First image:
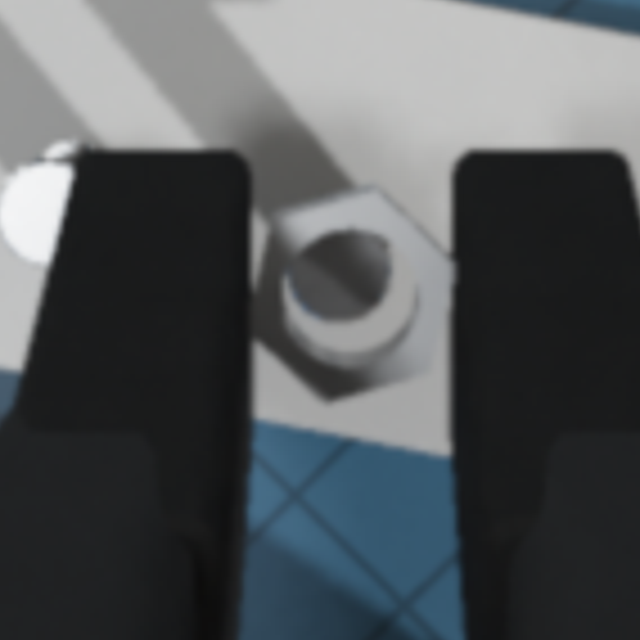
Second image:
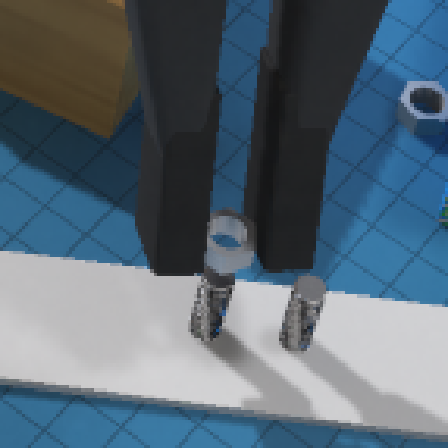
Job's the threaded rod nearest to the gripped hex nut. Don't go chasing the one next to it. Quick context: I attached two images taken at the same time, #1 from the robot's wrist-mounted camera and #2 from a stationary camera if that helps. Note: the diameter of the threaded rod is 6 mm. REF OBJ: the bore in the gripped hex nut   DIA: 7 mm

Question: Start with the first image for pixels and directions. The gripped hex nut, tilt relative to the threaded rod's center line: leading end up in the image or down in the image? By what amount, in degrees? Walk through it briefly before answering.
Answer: Leading end at (350, 285)
10 mm back along its center line: (350, 310)
If it were straight, that would be at (350, 310)
The difference has a component of 0.0 px down in the image
At about 20.68 px/mm, that's 0.0 / 20.68 = 0.0 mm
Its back end leans asin(0.0 / 10) = 0° that way
=> 0°
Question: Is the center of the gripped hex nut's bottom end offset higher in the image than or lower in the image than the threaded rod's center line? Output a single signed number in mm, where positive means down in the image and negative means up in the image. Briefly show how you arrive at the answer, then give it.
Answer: Leading end at (350, 285), threaded rod at (338, 271)
Gap along the axis ≈ 7.9 mm
Pushed straight on, it lands at (349, 267)
Its miss has a component of 3.6 px up in the image
Scale that way ≈ 18.06 px/mm
Offset = 3.6 / 18.06 = 0.2 mm
=> -0.2
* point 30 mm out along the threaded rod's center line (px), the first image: (336, 352)
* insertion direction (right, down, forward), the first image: [0.00, -0.01, 1.00]
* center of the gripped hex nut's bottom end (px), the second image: (223, 250)
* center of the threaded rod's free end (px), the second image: (219, 275)
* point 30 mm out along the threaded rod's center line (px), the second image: (248, 170)
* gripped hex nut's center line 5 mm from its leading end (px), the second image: (228, 232)
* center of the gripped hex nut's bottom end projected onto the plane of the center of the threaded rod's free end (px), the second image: (215, 276)
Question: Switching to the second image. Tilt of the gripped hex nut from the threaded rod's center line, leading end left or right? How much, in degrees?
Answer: 0°
